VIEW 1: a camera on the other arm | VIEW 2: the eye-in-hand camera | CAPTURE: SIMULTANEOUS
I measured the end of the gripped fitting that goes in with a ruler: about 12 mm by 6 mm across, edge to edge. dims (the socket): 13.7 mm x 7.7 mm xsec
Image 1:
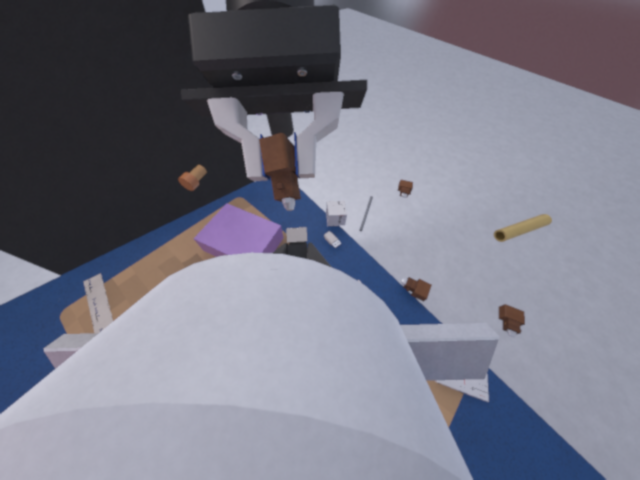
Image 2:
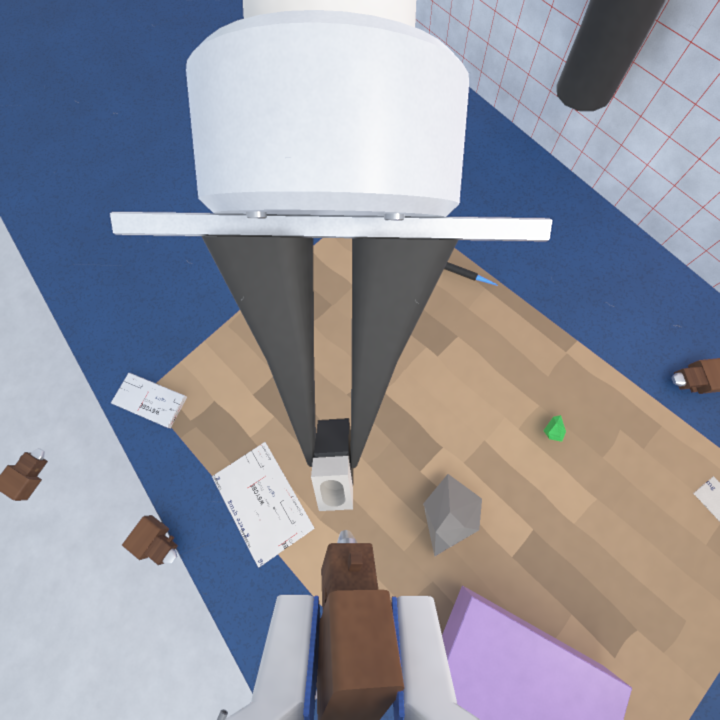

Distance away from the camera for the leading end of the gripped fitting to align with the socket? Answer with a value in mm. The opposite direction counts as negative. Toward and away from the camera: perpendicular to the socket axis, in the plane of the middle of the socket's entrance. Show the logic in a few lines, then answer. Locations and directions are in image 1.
Image 1: tip at (290, 209), socket at (296, 228)
Image 2: tip at (344, 536), socket at (332, 493)
Let g be the gap along the axis, d the offset away from image 1's camera, and s the offset to the right in image 1
s ≈ -3.4 mm
In image 1 it looks 11.8 mm out along the axis: 1.0 g + 0.01 d = 11.8
In image 2 it looks 12.4 mm out along the axis: 0.8 g + 0.59 d + 0.11 s = 12.4
Solving: g = 11.7 mm, d = 5.7 mm
Answer: -5.7
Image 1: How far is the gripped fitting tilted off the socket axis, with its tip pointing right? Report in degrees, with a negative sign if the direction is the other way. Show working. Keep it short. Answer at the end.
Tip at (290, 209)
30 mm back along its center line: (282, 162)
If it were straight, that would be at (286, 161)
The difference has a component of 4.7 px left
At about 1.6 px/mm, that's 4.7 / 1.6 = 2.9 mm
Its back end leans asin(2.9 / 30) = 6° that way, so its tip points right
Answer: 6
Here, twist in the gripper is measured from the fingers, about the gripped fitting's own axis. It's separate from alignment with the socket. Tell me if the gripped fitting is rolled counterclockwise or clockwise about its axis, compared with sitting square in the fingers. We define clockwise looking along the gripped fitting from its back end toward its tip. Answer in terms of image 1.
Clockwise
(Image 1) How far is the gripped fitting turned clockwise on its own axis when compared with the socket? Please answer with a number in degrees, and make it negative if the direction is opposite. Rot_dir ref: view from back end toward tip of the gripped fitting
16
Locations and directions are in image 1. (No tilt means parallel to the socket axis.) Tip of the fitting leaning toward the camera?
Yes
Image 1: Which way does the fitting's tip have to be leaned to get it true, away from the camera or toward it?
Away
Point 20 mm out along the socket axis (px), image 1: (294, 195)
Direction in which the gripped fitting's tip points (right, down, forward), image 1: [0.16, 0.99, 0.03]
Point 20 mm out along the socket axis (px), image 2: (329, 552)
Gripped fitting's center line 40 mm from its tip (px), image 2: (357, 698)
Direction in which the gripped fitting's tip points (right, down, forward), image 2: [-0.11, -0.60, 0.79]
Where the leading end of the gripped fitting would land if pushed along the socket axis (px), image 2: (345, 503)
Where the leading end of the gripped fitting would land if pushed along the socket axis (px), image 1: (291, 228)
